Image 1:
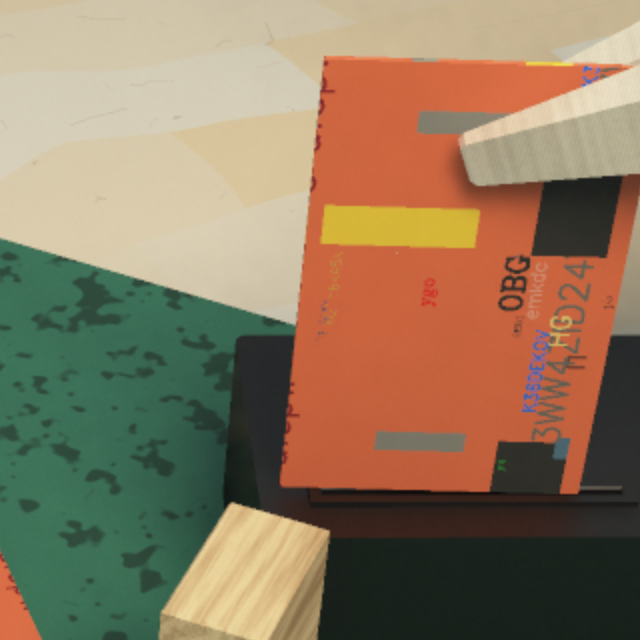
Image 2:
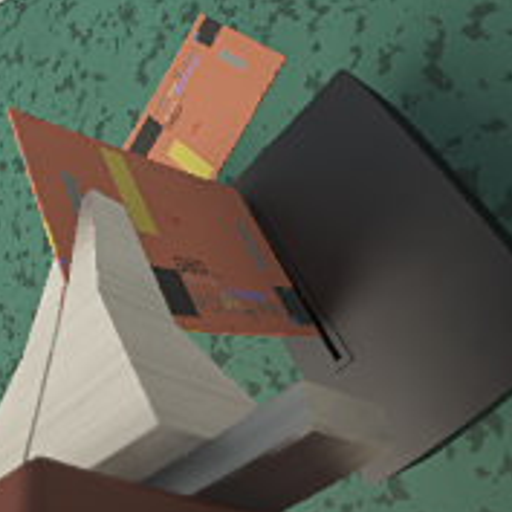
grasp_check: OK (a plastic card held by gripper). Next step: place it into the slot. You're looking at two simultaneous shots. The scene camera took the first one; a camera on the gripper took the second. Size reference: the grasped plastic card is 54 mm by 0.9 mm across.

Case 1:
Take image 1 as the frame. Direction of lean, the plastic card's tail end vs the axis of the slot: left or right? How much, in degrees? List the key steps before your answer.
Tip at (428, 489)
50 mm back along its center line: (465, 255)
If it were straight, that would be at (465, 255)
The difference has a component of 0.0 px left
At about 6.02 px/mm, that's 0.0 / 6.02 = 0.0 mm
Its tail end leans asin(0.0 / 50) = 0° that way
Final answer: 0°
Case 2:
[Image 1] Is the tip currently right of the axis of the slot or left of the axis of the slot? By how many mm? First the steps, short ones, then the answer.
Tip at (428, 489), slot at (472, 490)
Gap along the axis ≈ 0.2 mm
Pushed straight in, it lands at (428, 490)
Its miss has a component of 43.6 px left
Scale that way ≈ 5.58 px/mm
Offset = 43.6 / 5.58 = 7.8 mm
Final answer: Left, 7.8 mm
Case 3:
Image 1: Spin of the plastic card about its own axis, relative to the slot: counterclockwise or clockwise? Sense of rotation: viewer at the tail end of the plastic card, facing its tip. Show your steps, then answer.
Across its tip, its midline runs from (287, 486) to (569, 493)
Matched to the slot, that would run from (287, 490) to (568, 489)
So it's rolled about 3° clockwise
Final answer: Clockwise
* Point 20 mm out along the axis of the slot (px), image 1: (487, 401)
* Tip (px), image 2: (275, 259)
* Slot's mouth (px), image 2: (288, 281)
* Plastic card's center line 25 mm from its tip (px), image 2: (224, 248)
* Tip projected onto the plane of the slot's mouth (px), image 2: (275, 259)
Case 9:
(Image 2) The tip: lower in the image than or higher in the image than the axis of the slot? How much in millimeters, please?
Higher, 5.4 mm
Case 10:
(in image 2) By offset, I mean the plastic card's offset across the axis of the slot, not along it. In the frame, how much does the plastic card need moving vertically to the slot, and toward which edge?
5.4 mm, toward the bottom edge
